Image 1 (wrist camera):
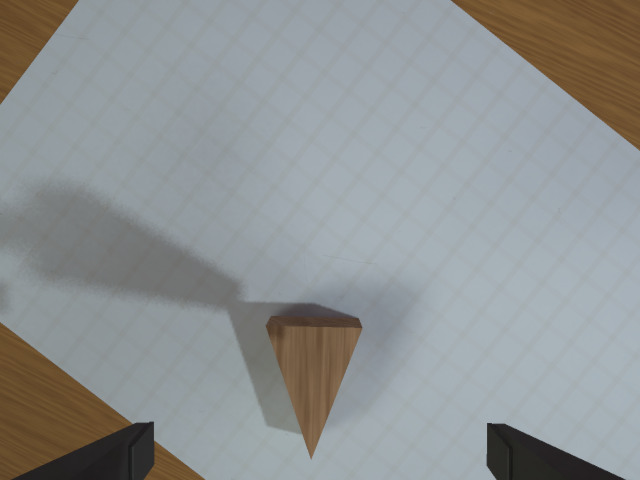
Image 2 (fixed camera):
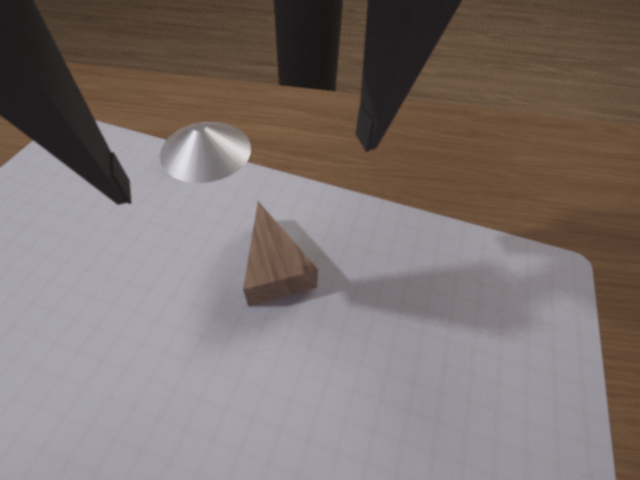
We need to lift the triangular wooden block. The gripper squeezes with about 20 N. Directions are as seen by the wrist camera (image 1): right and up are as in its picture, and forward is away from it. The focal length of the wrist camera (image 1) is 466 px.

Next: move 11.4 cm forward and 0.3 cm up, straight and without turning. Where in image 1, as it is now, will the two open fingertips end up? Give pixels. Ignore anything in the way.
(229, 345) and (411, 346)

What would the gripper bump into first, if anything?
The table
